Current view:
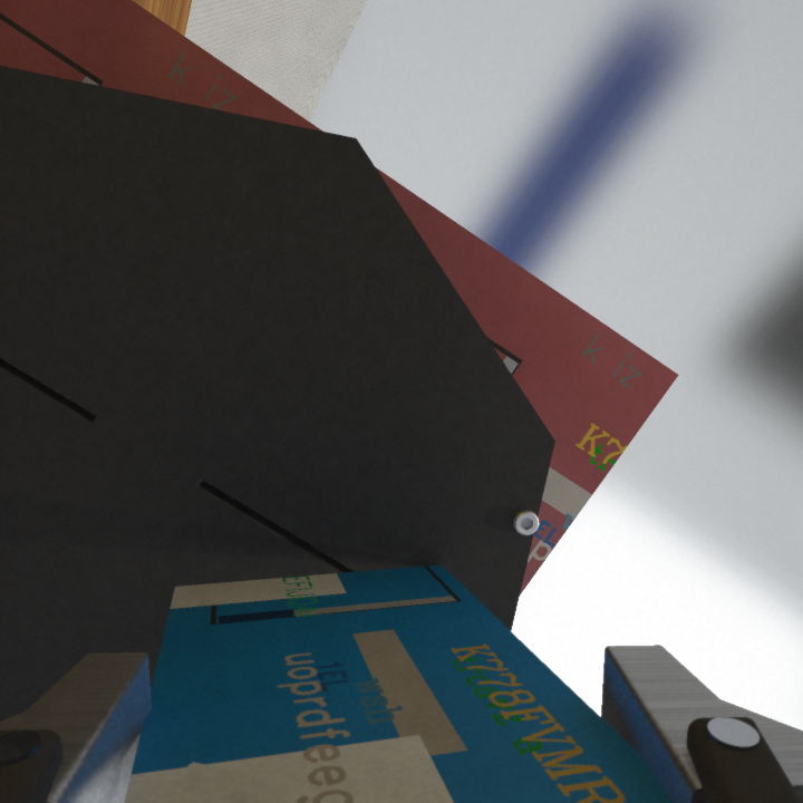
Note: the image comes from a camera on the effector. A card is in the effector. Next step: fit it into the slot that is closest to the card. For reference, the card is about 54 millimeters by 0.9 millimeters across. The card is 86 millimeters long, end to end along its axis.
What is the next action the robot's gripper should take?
Tilt the card's rear end 10° left and 9° away from the camera, pivoting on its tip. Twist it 33° clockwise, as seen from its rear end. Move the card 1.6 mm left and 3.1 mm toward the camera. Then slide it straight in.
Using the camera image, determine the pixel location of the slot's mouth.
(312, 550)
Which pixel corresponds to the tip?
(313, 577)
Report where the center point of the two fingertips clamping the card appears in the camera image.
(378, 703)
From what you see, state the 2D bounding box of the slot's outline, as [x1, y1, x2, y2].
[201, 482, 418, 616]
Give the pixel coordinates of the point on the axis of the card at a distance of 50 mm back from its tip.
(355, 683)
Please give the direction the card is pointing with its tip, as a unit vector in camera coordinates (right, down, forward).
[-0.23, -0.05, 0.97]
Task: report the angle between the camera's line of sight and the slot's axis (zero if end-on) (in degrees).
22°
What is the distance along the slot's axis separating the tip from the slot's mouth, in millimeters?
5.7 mm
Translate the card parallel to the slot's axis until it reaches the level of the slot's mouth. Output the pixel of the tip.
(316, 566)
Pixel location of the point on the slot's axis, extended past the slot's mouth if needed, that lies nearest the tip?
(309, 561)
